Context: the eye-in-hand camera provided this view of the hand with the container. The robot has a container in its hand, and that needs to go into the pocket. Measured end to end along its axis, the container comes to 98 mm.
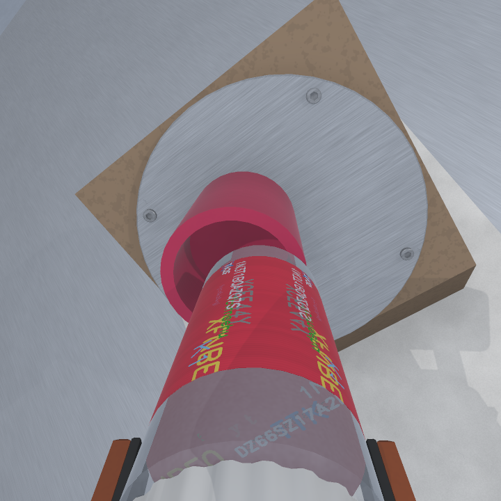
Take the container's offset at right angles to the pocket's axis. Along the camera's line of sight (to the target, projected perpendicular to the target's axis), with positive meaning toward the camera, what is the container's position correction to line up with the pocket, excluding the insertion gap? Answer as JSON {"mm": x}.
{"mm": 6}

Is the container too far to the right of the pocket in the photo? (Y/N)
Y

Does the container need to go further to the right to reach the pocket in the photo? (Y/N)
N

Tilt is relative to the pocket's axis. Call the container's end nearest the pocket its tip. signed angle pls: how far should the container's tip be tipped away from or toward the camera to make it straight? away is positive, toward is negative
-4°

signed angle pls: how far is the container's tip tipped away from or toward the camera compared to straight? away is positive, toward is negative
+4°

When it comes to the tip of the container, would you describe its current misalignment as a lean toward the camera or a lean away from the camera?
Away
